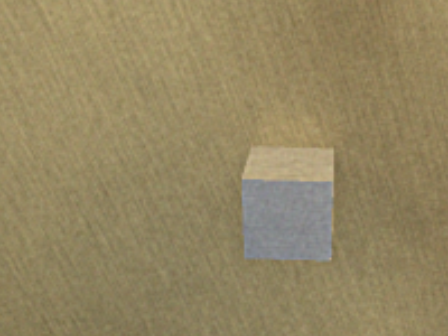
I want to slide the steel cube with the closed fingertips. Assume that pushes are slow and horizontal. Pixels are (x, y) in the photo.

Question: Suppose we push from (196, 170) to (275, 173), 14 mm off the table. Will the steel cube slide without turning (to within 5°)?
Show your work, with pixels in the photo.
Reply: In the photo, it goes mostly right.
The center of mass is at (290, 202).
The push's line passes above the center of mass.
Pushing right, above the center of mass, turns it clockwise.
Answer: No.
